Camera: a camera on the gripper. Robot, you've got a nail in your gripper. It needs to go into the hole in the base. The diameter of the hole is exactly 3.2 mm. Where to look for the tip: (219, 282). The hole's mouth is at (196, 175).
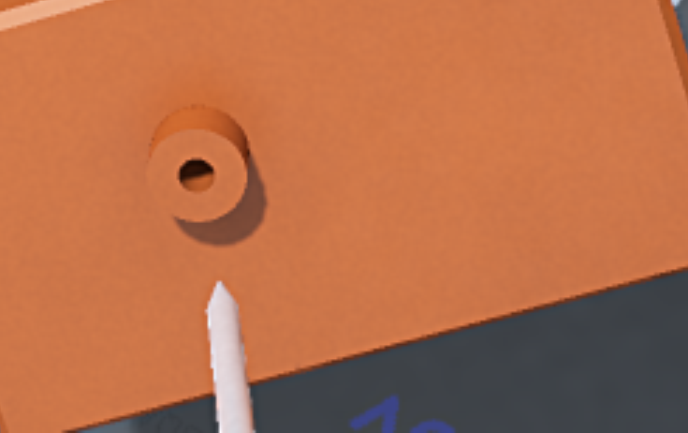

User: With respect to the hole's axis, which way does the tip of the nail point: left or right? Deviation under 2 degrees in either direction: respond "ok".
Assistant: Left
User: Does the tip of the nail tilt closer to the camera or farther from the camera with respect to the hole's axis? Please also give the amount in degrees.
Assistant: Closer, 0.3 degrees
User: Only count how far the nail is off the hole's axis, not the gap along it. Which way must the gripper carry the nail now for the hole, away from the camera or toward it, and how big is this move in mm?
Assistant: Toward the camera, 2.7 mm.
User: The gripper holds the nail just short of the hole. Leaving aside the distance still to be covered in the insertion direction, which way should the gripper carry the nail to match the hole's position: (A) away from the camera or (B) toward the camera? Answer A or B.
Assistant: B
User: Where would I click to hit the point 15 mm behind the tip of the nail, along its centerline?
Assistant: (233, 400)
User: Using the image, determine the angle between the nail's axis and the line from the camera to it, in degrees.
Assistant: 33.0 degrees
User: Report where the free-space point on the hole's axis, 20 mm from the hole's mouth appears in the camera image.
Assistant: (179, 307)
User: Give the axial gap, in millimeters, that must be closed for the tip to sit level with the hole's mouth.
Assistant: 11.6 mm
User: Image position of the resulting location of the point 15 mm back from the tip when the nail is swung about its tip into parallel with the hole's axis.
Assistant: (208, 397)
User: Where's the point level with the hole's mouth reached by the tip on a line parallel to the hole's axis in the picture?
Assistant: (226, 208)
